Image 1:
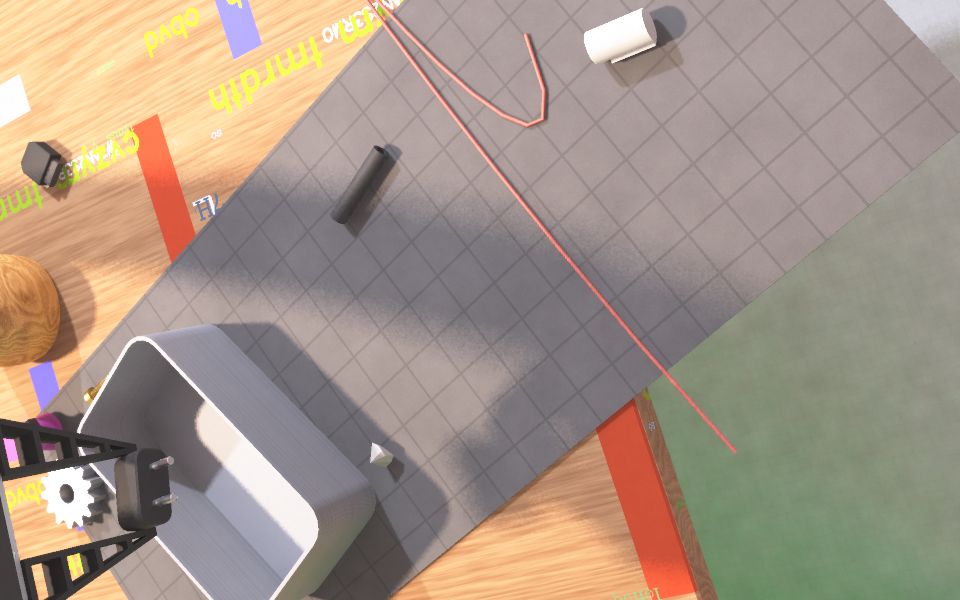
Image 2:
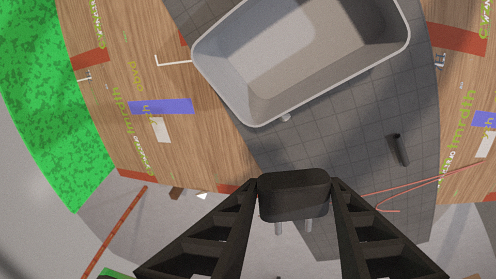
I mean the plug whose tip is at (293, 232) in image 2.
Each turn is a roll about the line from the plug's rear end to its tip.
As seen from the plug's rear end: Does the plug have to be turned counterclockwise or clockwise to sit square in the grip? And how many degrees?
10° clockwise

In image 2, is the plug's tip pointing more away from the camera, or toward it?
away

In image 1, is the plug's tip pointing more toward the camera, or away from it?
toward
